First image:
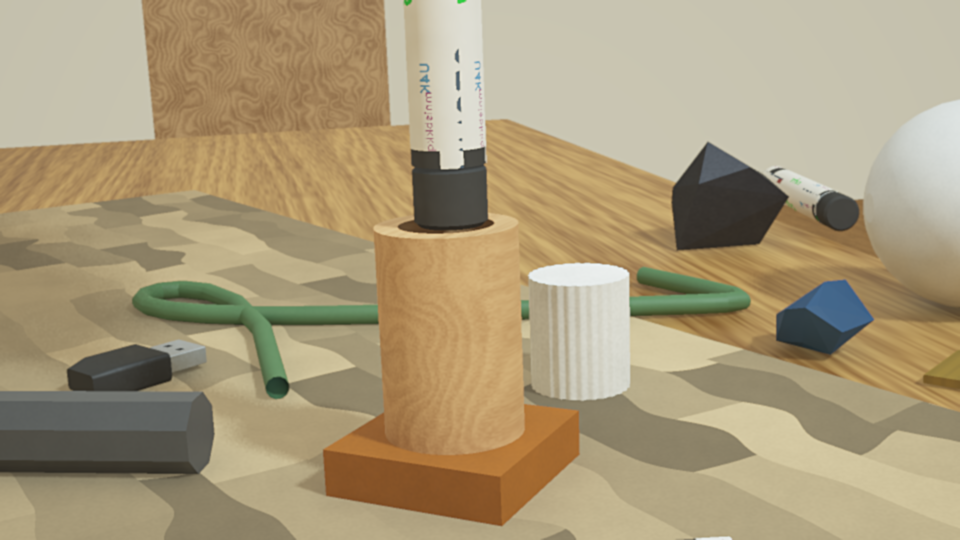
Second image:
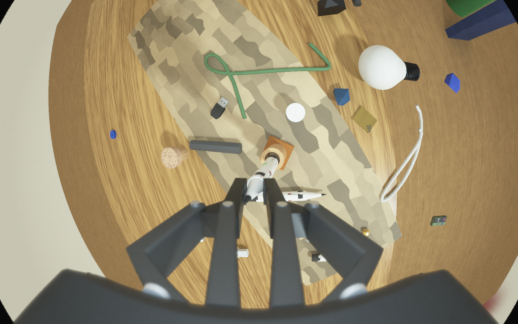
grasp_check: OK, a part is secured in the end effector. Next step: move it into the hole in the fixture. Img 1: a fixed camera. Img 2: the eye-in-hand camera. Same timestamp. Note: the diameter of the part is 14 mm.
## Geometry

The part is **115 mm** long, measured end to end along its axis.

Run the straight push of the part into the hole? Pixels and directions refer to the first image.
Yes. It's lined up and straight, so guide it straight in.

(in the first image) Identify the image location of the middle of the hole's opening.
(446, 224)

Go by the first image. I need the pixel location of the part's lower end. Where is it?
(451, 224)

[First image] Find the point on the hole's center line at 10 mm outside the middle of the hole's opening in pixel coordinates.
(443, 171)

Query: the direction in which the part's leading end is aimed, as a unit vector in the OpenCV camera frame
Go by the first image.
[0.03, 0.97, 0.22]

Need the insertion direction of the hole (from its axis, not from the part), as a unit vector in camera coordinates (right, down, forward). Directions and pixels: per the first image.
[0.04, 0.97, 0.22]

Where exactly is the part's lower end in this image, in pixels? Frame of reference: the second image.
(273, 160)

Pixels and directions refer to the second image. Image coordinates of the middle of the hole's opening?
(272, 159)

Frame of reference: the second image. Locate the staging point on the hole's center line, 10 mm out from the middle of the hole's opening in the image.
(270, 161)

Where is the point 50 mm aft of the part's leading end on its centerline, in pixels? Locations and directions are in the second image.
(265, 172)

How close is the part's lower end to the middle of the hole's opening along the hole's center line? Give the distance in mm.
0.2 mm

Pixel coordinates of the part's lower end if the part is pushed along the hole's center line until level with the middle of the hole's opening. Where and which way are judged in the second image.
(273, 160)

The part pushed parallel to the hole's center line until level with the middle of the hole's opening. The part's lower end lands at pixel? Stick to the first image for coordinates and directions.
(451, 225)

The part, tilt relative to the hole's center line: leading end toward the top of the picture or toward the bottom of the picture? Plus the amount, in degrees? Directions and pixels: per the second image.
0°
